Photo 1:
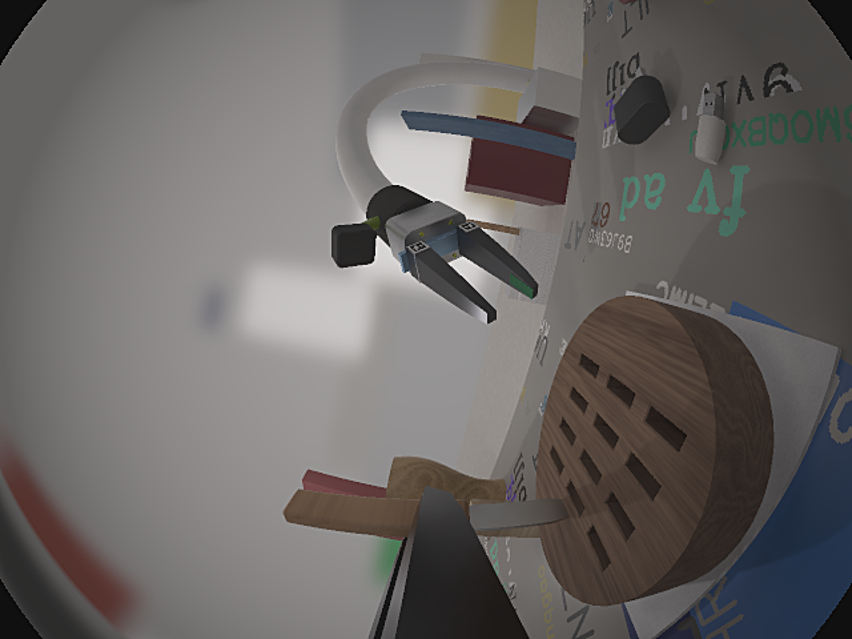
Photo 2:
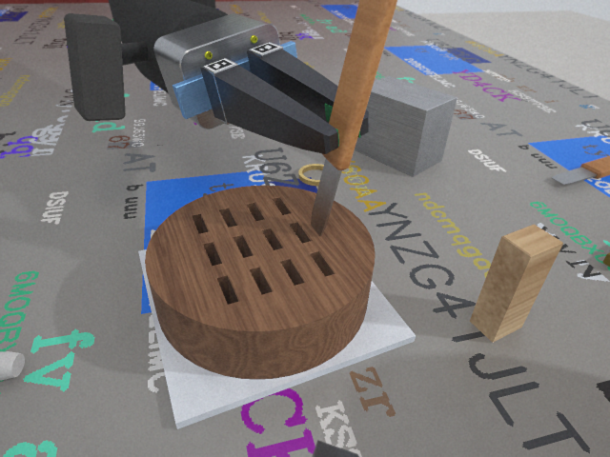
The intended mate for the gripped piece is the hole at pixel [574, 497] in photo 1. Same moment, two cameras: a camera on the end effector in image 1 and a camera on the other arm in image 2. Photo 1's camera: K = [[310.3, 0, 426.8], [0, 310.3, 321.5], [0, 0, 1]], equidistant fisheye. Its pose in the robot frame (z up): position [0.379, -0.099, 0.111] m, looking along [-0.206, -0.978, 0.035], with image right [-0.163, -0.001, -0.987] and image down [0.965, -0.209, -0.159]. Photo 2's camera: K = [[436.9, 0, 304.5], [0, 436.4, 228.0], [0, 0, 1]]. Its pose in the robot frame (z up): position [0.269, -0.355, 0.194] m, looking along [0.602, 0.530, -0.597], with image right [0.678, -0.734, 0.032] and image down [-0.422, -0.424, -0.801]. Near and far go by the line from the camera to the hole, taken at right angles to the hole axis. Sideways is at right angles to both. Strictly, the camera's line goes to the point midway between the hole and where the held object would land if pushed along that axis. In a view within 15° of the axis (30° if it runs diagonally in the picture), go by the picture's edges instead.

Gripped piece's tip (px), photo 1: (564, 508)
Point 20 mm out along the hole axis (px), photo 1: (532, 497)
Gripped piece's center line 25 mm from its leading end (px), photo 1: (511, 515)
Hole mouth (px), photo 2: (299, 231)
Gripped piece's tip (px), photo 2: (315, 230)
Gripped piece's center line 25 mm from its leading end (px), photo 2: (325, 193)
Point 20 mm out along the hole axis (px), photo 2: (300, 203)
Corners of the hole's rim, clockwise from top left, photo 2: (289, 223), (297, 221), (311, 240), (302, 242)
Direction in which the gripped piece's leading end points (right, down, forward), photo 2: [-0.21, 0.83, 0.52]
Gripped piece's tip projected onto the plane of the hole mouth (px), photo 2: (315, 231)
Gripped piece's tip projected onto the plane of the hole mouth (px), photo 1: (565, 508)
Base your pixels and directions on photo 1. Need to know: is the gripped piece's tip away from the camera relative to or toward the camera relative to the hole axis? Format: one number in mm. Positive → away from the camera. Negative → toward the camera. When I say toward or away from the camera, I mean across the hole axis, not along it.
8.1
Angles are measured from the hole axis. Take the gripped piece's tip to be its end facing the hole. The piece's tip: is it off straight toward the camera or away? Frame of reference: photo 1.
Toward, by 7.7°.
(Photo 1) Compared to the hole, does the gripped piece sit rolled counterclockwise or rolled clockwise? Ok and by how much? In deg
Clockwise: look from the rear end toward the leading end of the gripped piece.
Counterclockwise, 1.2°
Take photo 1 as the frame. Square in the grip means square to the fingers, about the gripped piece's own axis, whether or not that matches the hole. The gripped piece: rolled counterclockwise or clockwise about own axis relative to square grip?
Clockwise
